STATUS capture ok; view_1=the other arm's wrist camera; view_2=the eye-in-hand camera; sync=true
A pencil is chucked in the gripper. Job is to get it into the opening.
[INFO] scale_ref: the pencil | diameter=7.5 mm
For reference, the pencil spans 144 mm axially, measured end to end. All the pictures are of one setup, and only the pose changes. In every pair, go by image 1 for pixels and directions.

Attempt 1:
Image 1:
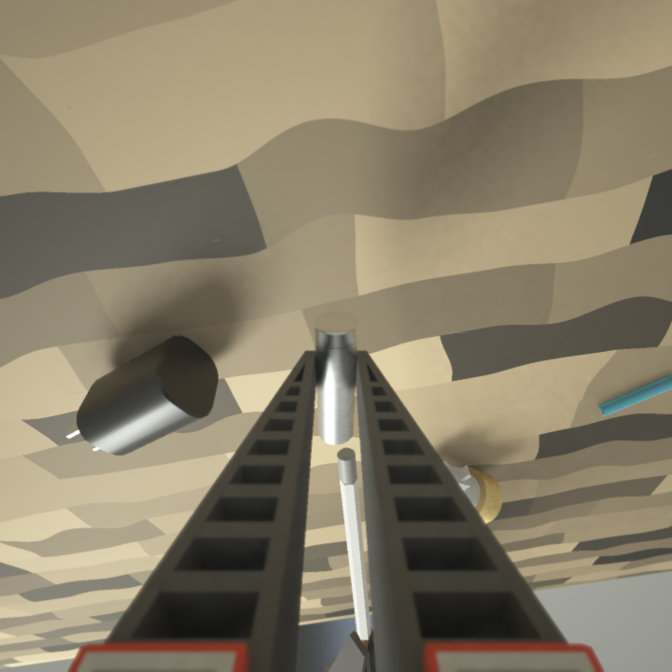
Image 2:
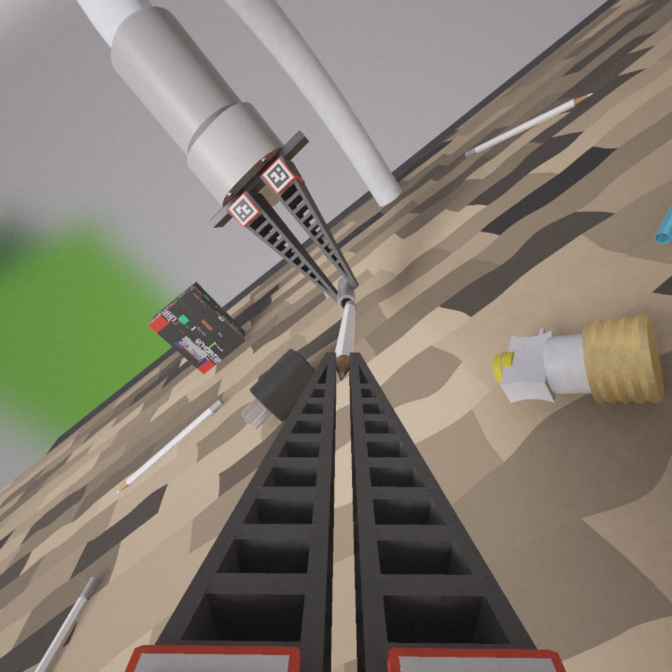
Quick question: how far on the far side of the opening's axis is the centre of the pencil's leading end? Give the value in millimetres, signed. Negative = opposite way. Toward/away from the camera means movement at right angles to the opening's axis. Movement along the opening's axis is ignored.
-0.6
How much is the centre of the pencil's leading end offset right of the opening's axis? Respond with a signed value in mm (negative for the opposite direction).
4.0
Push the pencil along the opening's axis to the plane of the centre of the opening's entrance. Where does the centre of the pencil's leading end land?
[346, 431]

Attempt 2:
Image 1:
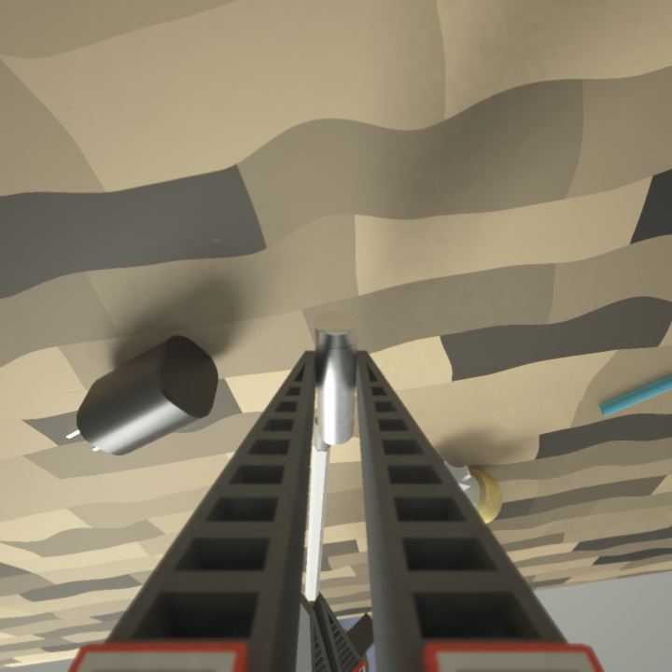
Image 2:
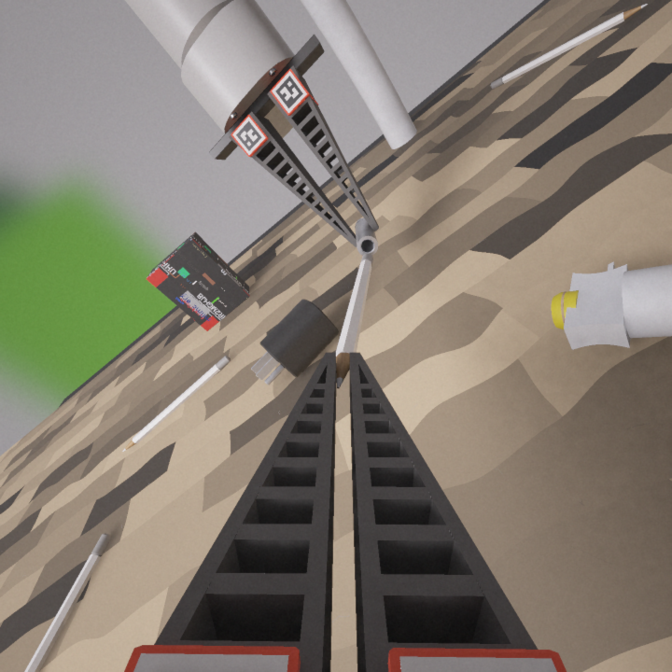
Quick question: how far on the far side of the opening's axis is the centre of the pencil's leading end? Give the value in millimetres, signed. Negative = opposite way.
6.4
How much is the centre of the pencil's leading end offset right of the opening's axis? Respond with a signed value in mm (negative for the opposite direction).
-4.7
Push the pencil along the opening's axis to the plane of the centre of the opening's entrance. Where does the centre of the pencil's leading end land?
[323, 418]
